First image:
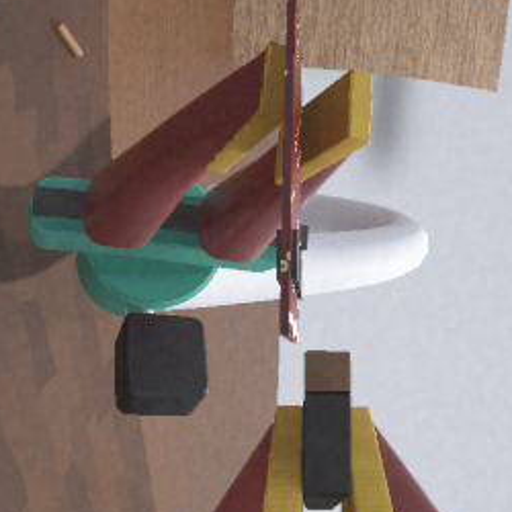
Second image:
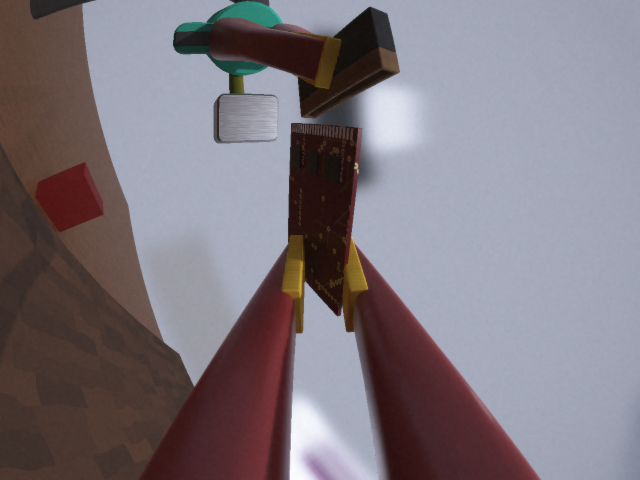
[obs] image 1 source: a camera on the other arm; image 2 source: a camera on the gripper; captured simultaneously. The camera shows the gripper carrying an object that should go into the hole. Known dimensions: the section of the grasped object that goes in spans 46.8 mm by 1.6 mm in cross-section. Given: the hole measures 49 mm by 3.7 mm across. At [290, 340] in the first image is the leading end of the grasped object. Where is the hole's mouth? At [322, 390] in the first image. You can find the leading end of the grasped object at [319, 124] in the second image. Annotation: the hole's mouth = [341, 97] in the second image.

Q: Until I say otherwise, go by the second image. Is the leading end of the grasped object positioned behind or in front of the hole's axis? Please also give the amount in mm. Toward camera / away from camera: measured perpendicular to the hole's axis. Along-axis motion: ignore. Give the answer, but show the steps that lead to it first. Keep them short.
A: The second image: leading end at [319, 124], hole at [341, 97]
The first image: leading end at [290, 340], hole at [322, 390]
Let g be the gap along the axis, d the offset away from the second image's camera, and s the offset to the right in the second image
s ≈ -8.7 mm
In the second image it looks 8.9 mm out along the axis: 0.94 g + 0.35 d + 0.02 s = 8.9
In the first image it looks -6.6 mm across the axis (right is positive): 0.57 d + 0.82 s = -6.6
Solving: g = 9.3 mm, d = 0.9 mm
So: 0.9 mm behind
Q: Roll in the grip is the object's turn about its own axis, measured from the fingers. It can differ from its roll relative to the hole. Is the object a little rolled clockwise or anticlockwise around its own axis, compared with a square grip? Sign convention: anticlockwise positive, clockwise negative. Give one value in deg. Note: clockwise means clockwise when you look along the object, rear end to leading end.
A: -28
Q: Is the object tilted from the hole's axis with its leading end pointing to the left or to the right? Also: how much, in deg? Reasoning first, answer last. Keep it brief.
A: Leading end at [319, 124]
50 mm back along its center line: [312, 248]
If it were straight, that would be at [331, 260]
The difference has a component of 21.0 px to the left
At about 2.54 px/mm, that's 21.0 / 2.54 = 8.3 mm
Its rear end leans asin(8.3 / 50) = 10° that way, so its leading end points to the right
So: 10° right
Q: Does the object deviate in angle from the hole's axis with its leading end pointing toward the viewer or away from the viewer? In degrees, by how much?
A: 15° toward
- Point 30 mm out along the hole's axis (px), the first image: [322, 264]
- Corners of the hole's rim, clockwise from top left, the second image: [306, 116], [382, 70], [391, 73], [314, 117]
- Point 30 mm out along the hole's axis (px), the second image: [349, 178]
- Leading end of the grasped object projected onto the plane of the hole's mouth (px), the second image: [317, 100]
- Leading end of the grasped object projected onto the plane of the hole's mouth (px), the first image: [290, 383]
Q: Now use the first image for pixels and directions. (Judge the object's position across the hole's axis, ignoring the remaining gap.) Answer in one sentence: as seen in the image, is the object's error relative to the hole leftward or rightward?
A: Its error is leftward.
